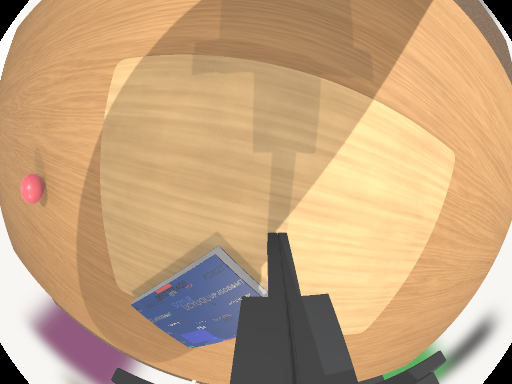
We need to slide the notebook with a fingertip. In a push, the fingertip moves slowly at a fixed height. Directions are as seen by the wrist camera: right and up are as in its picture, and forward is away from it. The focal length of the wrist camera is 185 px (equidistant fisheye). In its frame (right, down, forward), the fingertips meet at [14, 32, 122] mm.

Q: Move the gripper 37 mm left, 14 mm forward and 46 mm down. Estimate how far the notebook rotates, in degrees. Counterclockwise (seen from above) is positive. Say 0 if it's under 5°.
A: 0

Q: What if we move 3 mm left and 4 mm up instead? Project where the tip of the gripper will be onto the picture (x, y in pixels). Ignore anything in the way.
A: [273, 234]

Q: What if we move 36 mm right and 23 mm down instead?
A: [323, 267]

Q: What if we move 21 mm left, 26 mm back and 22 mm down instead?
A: [243, 287]

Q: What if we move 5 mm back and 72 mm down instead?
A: [274, 326]
